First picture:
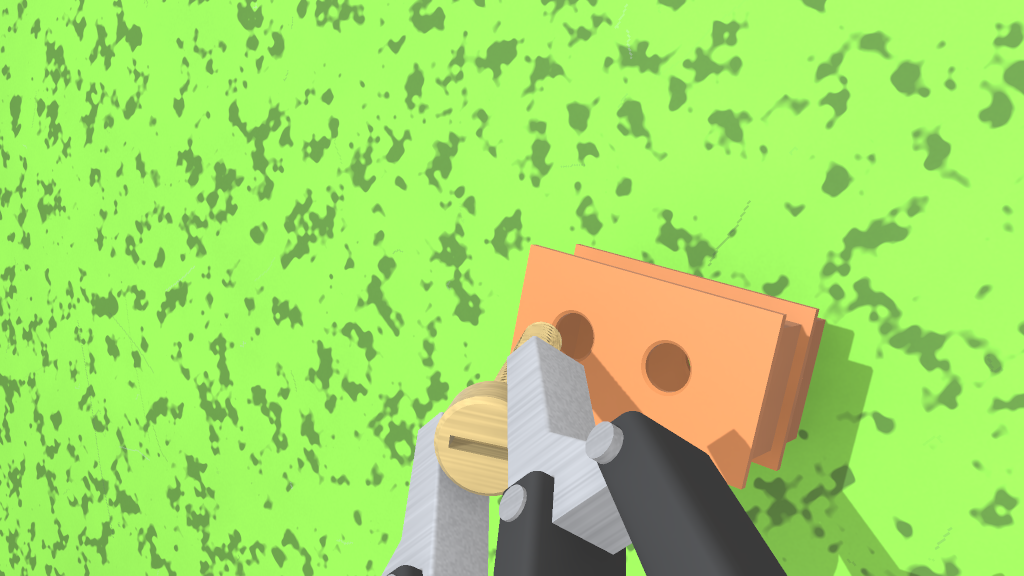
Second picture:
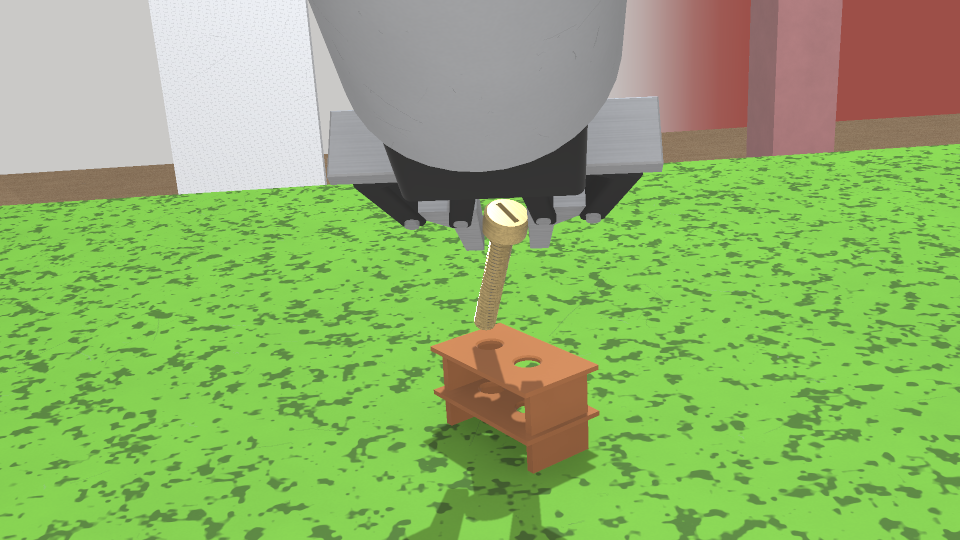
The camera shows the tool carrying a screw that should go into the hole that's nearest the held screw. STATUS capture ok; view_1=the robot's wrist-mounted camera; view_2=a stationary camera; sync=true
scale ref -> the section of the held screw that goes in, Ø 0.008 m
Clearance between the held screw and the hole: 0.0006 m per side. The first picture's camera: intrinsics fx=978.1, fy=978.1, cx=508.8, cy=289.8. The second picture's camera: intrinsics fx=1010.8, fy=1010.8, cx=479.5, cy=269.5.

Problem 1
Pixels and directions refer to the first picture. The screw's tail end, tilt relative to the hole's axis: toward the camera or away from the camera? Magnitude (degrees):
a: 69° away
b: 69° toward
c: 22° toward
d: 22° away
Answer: c
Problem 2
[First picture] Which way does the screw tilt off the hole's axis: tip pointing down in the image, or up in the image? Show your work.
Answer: Tip at [542, 340]
50 mm back along its center line: [487, 442]
If it were straight, that would be at [357, 368]
The difference has a component of 91.0 px down in the image
At about 6.84 px/mm, that's 91.0 / 6.84 = 13.3 mm
Its tail end leans asin(13.3 / 50) = 15° that way, so its tip points up in the image
So: Up
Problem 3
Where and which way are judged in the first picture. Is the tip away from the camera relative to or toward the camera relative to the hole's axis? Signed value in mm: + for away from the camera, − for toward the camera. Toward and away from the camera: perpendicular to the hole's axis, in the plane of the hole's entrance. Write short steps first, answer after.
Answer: The first picture: tip at [542, 340], hole at [572, 336]
The second picture: tip at [484, 322], hole at [489, 344]
Let g be the gap along the axis, d the offset away from the first picture's camera, and s the offset downward in the first picture
s ≈ 0.0 mm
In the first picture it looks 5.7 mm out along the axis: 0.54 g + 0.84 d = 5.7
In the second picture it looks 7.7 mm out along the axis: 0.92 g + 0.2 d - 0.34 s = 7.7
Solving: g = 8.0 mm, d = 1.6 mm
So: 1.6
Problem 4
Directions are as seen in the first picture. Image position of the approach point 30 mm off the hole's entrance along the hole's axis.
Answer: [479, 350]
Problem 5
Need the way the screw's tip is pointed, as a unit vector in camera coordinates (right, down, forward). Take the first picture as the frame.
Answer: [0.19, -0.24, 0.95]
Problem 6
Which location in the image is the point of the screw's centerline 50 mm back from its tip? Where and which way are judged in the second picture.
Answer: [506, 217]
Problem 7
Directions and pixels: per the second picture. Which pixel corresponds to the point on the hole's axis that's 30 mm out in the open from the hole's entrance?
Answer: [485, 265]
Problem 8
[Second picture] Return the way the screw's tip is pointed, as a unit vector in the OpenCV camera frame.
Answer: [-0.14, 0.72, 0.68]
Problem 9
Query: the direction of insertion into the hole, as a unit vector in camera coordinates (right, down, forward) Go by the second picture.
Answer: [0.05, 0.95, 0.32]
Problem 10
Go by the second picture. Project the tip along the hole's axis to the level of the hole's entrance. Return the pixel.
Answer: [485, 343]
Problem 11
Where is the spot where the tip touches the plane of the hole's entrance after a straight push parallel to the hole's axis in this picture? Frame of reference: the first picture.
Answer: [564, 337]
